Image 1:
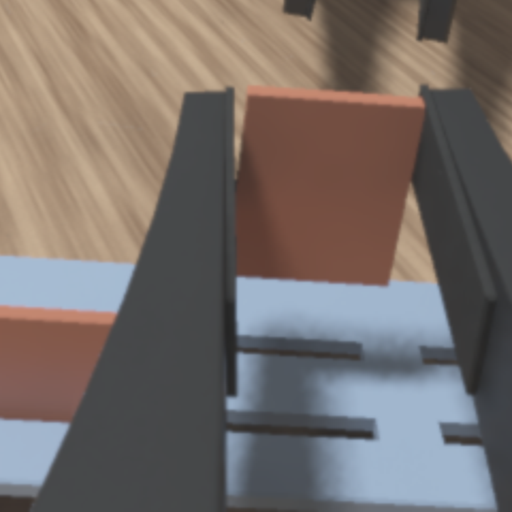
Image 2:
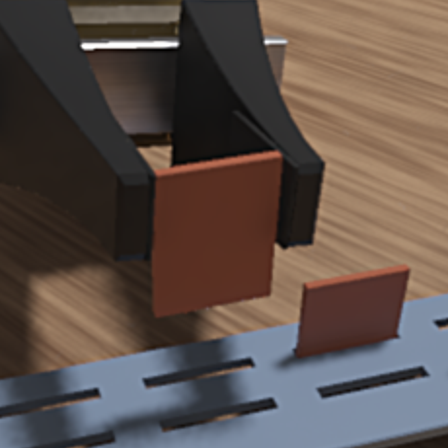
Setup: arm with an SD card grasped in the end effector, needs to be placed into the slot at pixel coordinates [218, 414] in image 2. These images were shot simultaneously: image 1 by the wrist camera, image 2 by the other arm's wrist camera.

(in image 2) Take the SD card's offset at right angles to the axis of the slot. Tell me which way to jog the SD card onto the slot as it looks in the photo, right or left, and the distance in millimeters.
Right, 2.2 millimeters
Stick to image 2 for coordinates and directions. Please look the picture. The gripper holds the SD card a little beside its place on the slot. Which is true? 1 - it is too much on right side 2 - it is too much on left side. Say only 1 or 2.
2
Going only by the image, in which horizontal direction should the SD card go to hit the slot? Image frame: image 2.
Rightward
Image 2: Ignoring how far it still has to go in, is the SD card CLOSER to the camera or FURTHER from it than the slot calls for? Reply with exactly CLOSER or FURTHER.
FURTHER
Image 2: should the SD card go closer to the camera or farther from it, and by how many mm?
closer to the camera, 7.5 mm
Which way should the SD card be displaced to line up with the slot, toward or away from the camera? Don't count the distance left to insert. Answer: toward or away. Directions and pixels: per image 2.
toward
